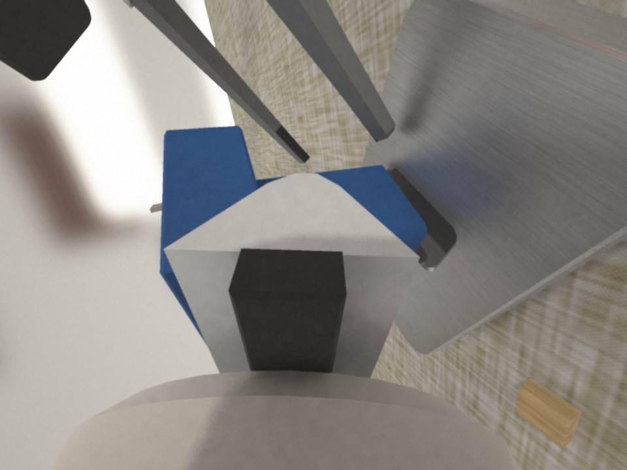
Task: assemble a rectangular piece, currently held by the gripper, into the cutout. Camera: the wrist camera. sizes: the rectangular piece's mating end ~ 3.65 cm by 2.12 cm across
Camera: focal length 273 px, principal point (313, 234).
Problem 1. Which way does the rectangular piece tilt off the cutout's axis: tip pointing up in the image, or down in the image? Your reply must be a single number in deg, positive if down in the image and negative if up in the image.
7
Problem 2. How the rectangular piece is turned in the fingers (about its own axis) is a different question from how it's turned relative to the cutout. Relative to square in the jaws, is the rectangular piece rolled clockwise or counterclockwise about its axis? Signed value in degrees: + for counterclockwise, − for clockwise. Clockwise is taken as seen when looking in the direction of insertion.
-11
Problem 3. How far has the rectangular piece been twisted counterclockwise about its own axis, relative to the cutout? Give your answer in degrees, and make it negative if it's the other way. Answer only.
1
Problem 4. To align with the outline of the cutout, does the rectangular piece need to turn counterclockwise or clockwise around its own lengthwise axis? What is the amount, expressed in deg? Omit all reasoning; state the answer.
Clockwise, 1°
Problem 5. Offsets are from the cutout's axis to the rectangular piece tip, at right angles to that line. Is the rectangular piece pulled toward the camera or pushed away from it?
pushed
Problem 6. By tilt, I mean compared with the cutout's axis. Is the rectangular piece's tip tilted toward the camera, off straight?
Yes.
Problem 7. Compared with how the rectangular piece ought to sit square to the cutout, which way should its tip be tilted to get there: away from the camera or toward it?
Away from the camera
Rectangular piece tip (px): (392, 212)
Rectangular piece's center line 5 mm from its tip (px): (381, 214)
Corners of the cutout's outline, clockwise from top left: (390, 165), (458, 236), (428, 272), (375, 205)
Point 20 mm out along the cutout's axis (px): (366, 232)
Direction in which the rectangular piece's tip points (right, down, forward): [0.95, -0.17, 0.26]
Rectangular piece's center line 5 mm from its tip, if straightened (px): (382, 215)
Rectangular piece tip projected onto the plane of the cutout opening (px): (403, 208)
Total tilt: 8°
